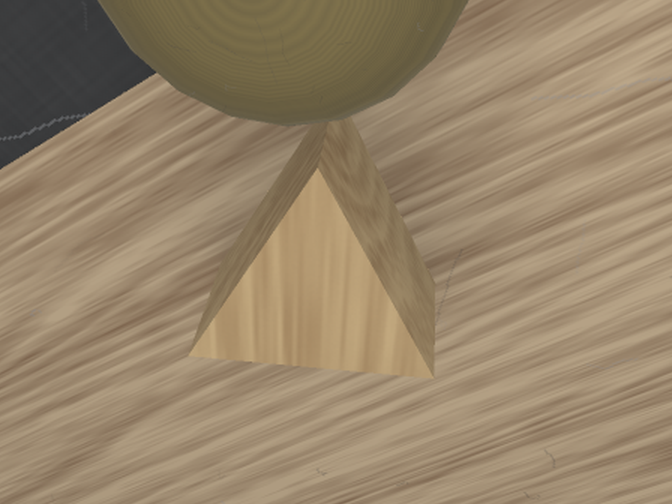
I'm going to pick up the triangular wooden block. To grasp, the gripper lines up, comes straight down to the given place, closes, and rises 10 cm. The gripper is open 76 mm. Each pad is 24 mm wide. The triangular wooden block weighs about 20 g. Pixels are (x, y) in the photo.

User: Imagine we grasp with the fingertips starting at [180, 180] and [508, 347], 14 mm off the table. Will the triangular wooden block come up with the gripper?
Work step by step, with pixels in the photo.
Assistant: Way in: clear.
The fingers overlap it by 18 mm from their tips.
Width at the pads: 42 mm
Once gripped, the pads press on it head-on.
Weight: about 20 g
Center of mass: [322, 259], 5 mm horizontally from the middle of where it's gripped
The pads can hold that.
Answer: Yes.
